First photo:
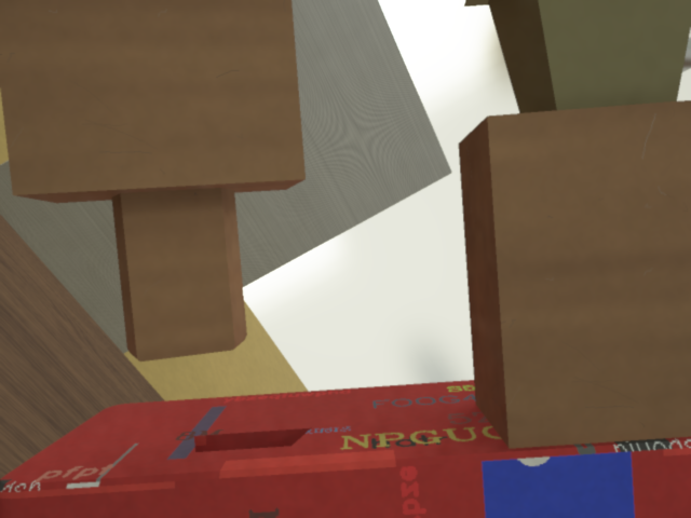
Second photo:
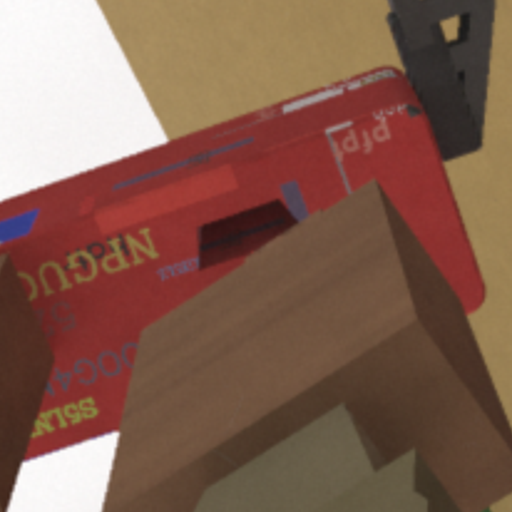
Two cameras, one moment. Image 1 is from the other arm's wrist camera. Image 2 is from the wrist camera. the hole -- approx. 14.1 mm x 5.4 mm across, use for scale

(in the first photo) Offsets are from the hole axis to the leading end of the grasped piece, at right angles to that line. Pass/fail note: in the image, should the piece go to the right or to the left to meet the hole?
To the right
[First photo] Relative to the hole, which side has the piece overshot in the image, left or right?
Left
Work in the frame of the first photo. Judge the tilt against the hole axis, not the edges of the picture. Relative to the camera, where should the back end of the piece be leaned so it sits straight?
Away from the camera
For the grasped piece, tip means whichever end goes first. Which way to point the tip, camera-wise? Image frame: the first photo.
Toward the camera.
